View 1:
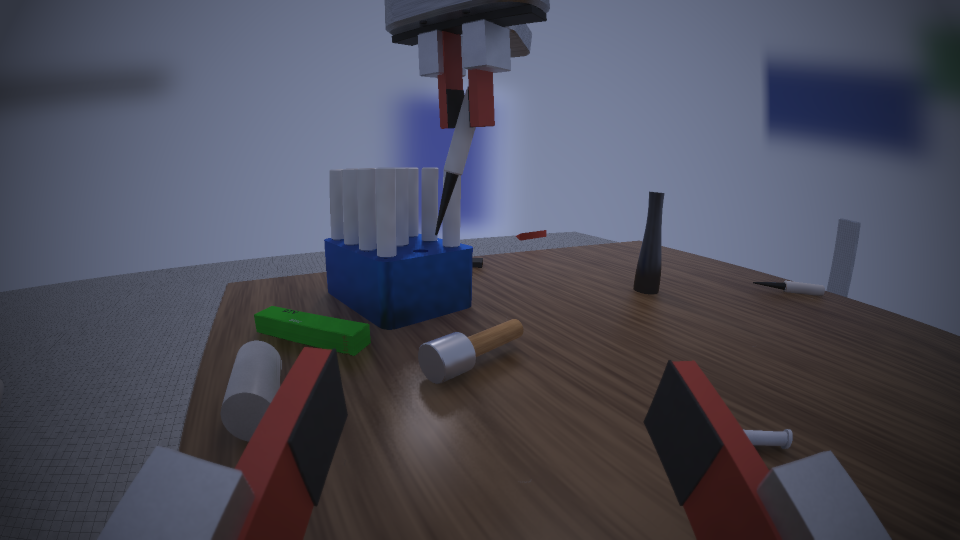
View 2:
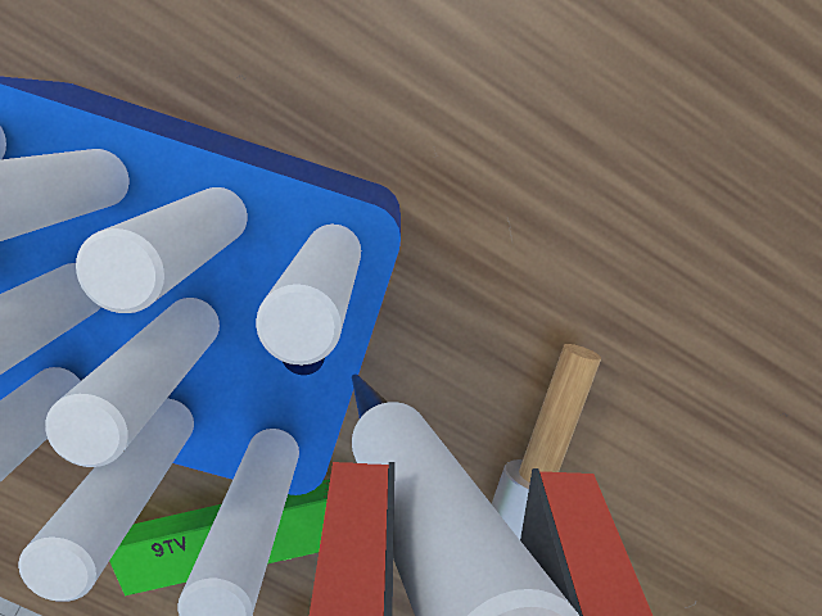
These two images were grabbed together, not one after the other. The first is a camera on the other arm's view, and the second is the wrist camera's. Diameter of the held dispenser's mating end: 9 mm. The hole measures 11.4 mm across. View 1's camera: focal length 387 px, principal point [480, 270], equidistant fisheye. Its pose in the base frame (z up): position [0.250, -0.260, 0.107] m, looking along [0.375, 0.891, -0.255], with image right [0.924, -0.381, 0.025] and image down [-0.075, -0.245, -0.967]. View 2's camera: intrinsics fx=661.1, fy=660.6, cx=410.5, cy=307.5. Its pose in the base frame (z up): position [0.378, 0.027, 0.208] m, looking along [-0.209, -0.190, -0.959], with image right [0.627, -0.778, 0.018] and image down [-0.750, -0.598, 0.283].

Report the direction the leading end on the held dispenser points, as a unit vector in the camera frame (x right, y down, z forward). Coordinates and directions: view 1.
[-0.27, 0.94, 0.22]
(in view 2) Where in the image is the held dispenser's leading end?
[355, 377]
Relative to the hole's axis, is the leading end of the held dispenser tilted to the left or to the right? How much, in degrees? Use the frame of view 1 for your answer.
14 degrees left
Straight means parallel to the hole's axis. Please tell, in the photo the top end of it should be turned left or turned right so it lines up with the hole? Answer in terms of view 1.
left
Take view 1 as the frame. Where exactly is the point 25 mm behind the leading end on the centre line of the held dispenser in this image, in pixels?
[445, 200]
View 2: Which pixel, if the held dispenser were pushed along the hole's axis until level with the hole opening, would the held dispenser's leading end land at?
[358, 357]
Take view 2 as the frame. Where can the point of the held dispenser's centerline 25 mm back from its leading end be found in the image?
[371, 406]
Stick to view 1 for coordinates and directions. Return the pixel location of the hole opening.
[420, 251]
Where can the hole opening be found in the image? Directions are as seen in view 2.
[302, 354]
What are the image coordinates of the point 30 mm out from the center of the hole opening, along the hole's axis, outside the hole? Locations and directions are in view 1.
[420, 210]
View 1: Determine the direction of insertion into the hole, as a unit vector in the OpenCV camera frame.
[-0.03, 0.97, 0.26]
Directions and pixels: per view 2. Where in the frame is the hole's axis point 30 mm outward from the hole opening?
[283, 403]
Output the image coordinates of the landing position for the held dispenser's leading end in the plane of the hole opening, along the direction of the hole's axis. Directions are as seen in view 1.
[436, 253]
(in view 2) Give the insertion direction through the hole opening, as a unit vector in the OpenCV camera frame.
[-0.02, -0.28, 0.96]
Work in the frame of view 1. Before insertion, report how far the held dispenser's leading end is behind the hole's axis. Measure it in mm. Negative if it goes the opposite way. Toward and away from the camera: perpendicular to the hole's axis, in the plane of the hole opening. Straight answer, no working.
-9.2
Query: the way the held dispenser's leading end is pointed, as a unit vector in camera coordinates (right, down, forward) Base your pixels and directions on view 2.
[-0.22, -0.13, 0.97]
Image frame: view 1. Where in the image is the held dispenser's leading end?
[436, 235]
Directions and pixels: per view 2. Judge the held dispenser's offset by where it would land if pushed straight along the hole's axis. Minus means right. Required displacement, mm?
14.0 mm
